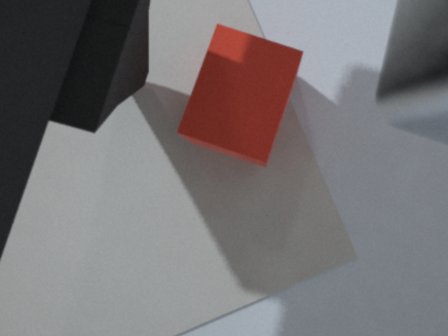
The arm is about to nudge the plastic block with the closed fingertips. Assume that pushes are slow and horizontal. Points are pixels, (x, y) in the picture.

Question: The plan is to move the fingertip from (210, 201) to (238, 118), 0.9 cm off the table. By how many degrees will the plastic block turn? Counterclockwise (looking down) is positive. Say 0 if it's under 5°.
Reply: 0
